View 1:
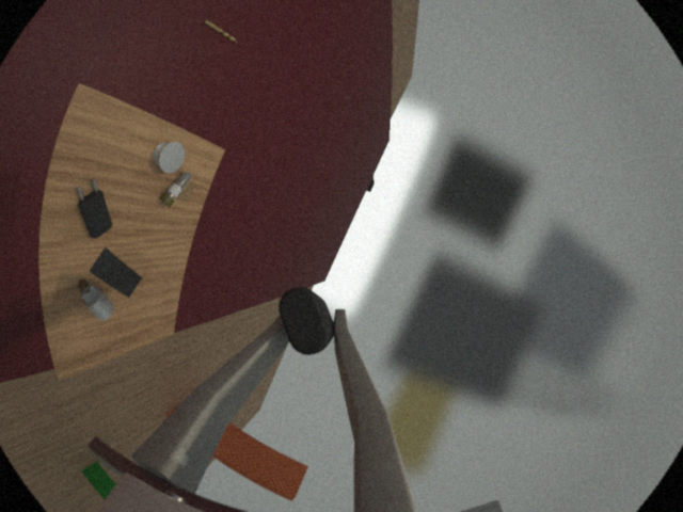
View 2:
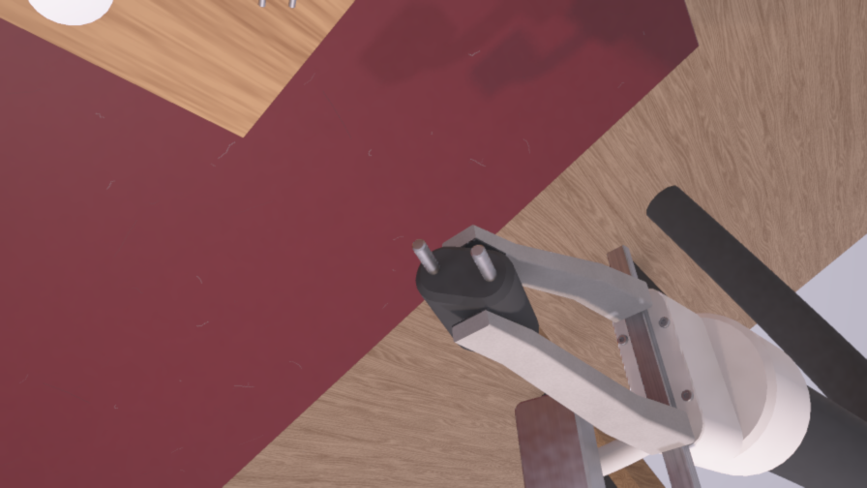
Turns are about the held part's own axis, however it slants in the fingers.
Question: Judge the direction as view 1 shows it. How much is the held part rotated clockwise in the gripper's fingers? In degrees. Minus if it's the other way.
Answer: -22
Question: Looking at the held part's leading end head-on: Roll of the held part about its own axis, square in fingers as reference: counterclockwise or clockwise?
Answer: clockwise
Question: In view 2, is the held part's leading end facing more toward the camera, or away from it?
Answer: toward
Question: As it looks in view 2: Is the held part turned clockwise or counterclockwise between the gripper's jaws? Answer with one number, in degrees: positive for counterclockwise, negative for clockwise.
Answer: -22
